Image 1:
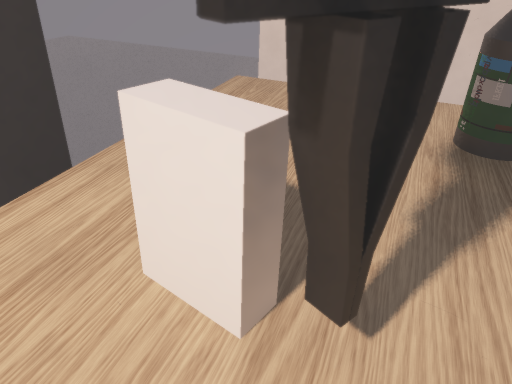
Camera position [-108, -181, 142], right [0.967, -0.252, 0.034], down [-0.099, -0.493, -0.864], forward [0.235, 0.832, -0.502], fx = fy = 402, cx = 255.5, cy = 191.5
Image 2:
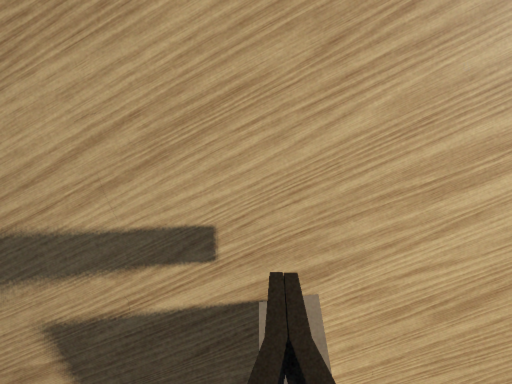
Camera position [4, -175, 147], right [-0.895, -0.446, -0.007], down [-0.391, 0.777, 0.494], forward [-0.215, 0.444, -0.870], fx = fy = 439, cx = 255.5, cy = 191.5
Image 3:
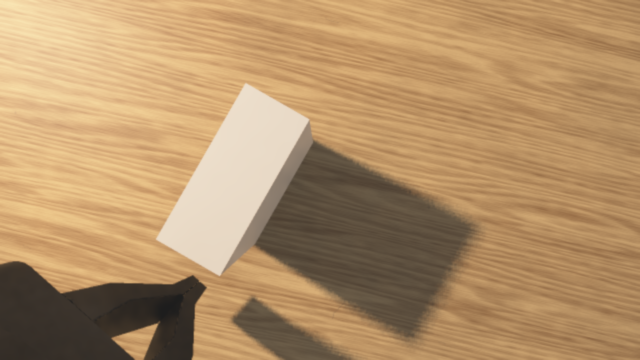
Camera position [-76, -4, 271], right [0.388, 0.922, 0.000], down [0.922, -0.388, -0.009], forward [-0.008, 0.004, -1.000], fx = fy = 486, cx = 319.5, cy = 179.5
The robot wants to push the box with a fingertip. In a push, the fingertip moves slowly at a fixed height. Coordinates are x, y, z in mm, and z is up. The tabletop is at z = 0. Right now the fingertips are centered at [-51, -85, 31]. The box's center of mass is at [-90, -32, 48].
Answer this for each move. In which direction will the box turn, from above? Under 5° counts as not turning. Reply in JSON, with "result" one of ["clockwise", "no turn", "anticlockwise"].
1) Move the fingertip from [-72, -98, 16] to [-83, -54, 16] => {"result": "no turn"}
